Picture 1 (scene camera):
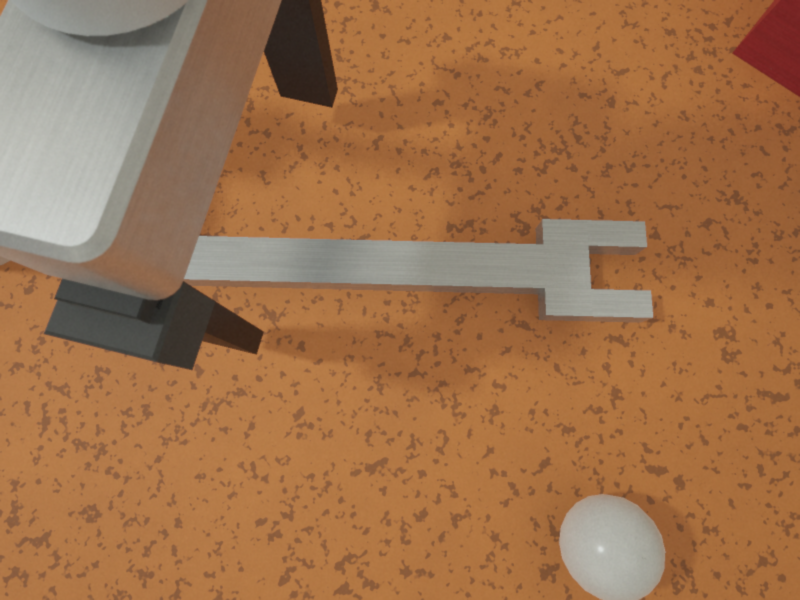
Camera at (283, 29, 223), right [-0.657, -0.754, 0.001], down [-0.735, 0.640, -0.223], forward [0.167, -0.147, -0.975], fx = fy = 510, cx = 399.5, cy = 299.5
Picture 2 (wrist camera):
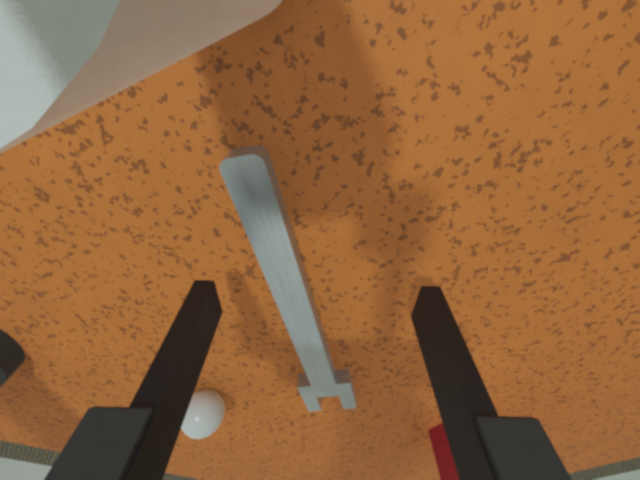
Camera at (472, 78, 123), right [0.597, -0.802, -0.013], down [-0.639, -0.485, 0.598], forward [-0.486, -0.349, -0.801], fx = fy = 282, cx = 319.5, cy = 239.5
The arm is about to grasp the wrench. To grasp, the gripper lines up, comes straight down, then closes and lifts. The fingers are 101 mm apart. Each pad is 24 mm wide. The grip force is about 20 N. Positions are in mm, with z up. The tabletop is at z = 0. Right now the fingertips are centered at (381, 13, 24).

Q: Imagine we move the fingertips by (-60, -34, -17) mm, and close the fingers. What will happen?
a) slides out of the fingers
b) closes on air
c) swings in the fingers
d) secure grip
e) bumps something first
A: d

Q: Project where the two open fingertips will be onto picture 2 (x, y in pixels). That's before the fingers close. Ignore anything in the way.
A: (235, 343) and (378, 347)

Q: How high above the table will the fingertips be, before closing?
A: 7 mm
